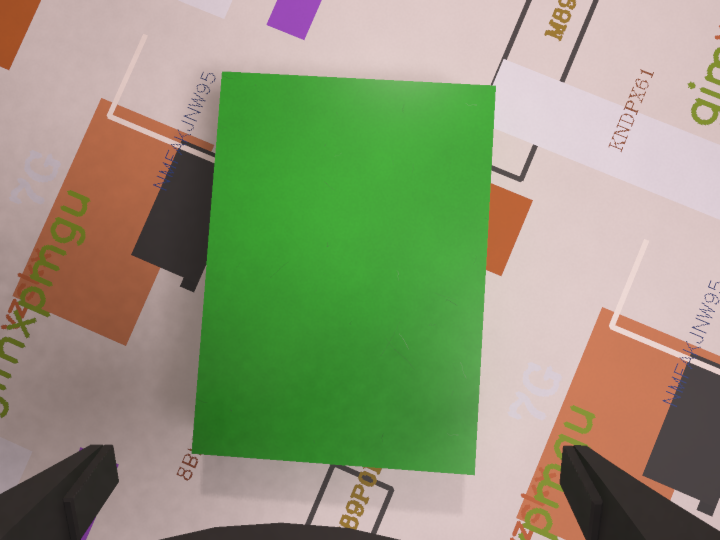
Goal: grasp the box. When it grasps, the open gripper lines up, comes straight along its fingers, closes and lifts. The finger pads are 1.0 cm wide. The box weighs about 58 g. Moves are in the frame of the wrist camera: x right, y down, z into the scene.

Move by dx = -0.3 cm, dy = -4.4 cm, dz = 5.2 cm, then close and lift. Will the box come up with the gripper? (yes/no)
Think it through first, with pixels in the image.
Open fingertips: (176, 270) and (495, 268)
Their height above the table: 1.5 cm
Way in: clear.
The fingers overlap it by 1.1 cm from their tips.
Width at the pads: 8.4 cm
Once gripped, the pads press on it head-on.
Weight: about 58 g
Center of mass: (347, 270)
The pads can hold that.
Answer: yes

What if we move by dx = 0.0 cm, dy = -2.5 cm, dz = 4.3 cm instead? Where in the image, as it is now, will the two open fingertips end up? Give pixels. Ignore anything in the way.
(175, 333) and (511, 331)
